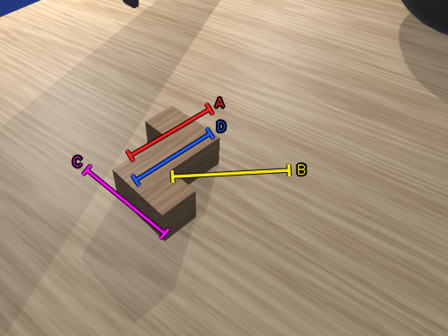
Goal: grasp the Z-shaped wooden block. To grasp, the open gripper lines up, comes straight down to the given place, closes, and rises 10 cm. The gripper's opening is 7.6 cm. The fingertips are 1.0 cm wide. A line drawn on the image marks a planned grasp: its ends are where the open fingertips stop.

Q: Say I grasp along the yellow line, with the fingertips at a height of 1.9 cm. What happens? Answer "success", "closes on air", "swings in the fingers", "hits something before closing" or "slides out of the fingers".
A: hits something before closing
